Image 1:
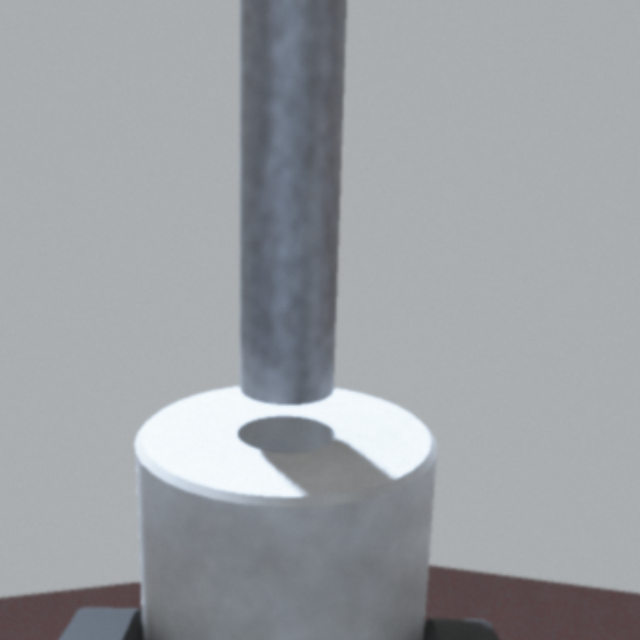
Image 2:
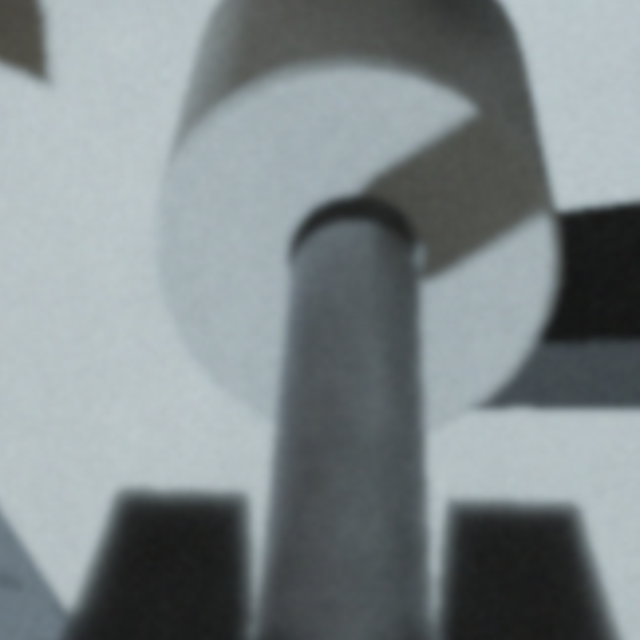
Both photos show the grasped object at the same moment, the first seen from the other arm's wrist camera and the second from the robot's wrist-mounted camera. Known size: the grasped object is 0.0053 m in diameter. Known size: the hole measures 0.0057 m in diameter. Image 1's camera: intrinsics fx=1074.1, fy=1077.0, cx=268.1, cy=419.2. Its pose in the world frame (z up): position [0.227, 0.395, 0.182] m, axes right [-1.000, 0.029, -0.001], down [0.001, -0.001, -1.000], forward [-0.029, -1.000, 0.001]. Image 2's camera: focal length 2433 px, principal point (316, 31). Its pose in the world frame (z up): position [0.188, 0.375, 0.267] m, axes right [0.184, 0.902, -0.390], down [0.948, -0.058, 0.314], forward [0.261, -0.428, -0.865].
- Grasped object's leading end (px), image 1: (286, 388)
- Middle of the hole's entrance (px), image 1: (286, 433)
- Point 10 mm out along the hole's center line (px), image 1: (289, 263)
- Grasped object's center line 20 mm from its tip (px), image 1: (293, 11)
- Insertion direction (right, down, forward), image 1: [-0.01, 0.93, 0.37]
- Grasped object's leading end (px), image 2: (354, 282)
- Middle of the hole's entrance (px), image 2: (354, 258)
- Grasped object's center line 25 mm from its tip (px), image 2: (345, 580)
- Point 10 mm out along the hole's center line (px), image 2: (352, 353)
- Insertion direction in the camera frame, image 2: [0.03, -0.27, 0.96]
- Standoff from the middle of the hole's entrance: 3 mm
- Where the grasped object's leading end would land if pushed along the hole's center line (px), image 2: (354, 258)
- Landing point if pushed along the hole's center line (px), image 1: (286, 433)
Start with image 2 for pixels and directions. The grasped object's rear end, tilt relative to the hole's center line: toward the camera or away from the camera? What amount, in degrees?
0 deg
